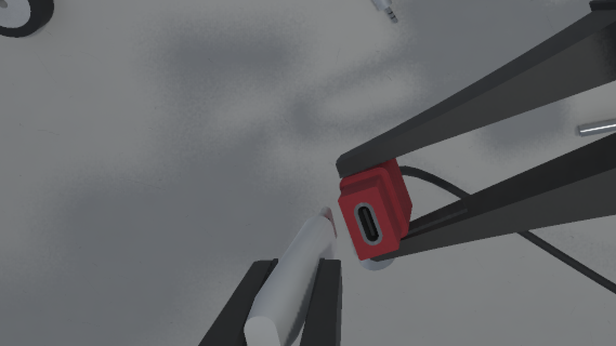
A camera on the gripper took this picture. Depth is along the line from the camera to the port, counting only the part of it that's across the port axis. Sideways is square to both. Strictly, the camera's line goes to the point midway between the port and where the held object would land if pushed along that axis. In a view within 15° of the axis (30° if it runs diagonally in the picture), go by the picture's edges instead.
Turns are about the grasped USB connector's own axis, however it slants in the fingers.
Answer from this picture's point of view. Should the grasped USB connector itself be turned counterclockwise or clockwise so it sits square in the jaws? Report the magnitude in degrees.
11.9 degrees clockwise
